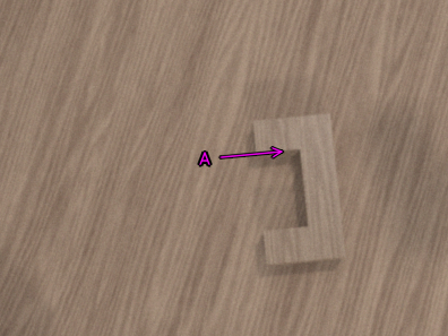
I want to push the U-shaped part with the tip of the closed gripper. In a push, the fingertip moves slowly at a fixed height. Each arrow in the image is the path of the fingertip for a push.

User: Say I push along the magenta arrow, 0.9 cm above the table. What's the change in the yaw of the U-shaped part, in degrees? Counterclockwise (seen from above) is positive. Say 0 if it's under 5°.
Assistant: -21
